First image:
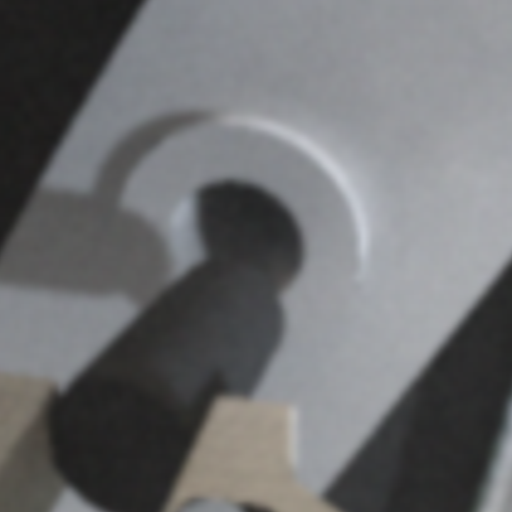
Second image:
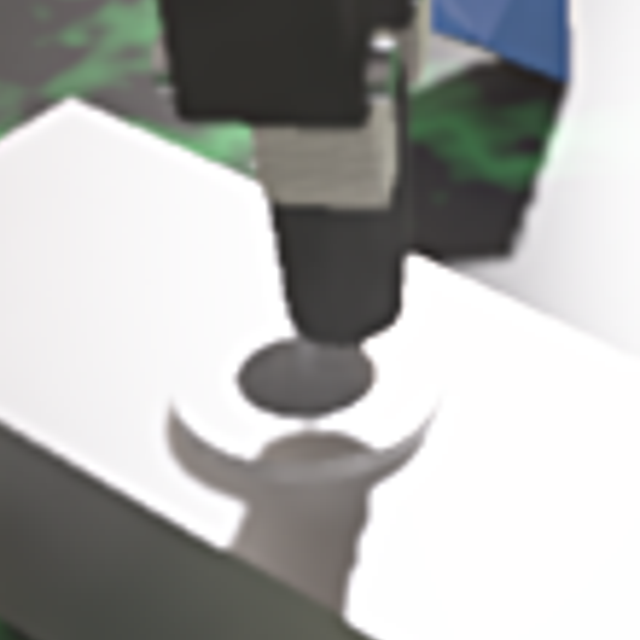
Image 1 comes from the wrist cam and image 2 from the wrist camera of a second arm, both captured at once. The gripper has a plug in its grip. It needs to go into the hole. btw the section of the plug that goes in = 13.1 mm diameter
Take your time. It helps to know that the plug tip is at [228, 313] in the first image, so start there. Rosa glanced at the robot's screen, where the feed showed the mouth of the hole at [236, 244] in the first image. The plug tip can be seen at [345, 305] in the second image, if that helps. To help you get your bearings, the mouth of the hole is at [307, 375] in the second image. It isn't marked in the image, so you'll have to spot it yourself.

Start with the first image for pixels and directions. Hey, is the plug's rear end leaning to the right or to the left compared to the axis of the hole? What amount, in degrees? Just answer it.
Left, 5°

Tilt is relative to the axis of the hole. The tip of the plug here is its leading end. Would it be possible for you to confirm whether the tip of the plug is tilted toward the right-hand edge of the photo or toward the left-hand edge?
It is tilted toward the right-hand edge.

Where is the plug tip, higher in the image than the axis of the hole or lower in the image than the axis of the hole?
Lower

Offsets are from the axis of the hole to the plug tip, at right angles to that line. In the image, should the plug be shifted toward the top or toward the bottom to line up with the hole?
Toward the top

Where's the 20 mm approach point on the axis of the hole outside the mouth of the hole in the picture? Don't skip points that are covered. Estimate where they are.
[179, 336]

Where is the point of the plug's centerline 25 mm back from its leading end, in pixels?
[124, 448]

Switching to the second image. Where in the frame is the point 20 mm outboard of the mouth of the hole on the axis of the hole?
[295, 199]

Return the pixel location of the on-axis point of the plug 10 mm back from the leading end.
[338, 222]

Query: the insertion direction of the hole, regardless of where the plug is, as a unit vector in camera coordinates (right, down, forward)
[0.05, 0.80, 0.59]

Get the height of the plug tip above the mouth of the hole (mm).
8 mm

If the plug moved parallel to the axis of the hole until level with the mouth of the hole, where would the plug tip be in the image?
[348, 371]

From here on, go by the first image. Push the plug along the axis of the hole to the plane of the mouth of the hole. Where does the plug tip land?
[248, 279]

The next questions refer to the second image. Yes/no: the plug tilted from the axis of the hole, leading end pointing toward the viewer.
No
